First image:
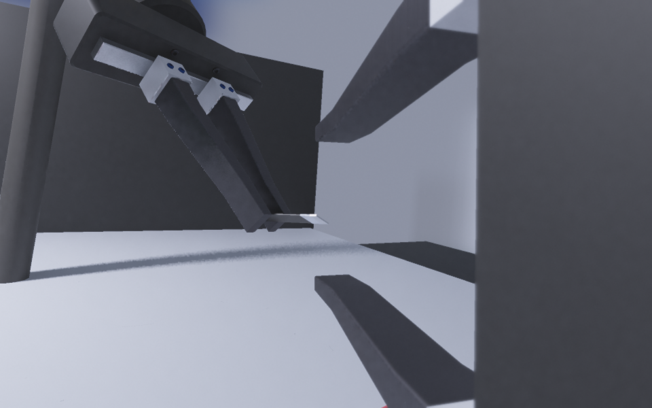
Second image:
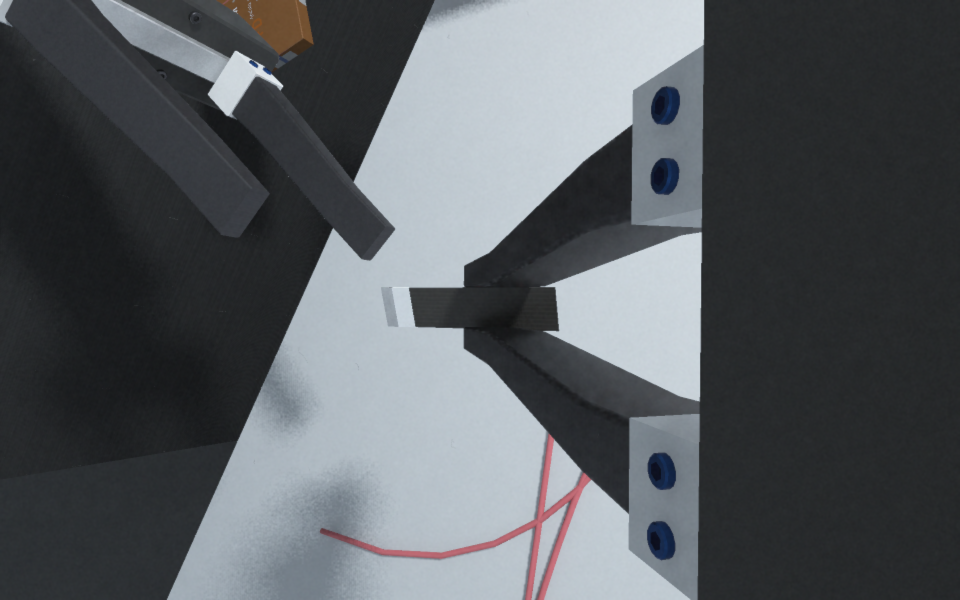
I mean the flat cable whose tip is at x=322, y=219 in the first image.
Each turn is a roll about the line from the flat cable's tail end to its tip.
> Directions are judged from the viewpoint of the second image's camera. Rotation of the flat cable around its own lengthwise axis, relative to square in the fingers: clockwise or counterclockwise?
Counterclockwise
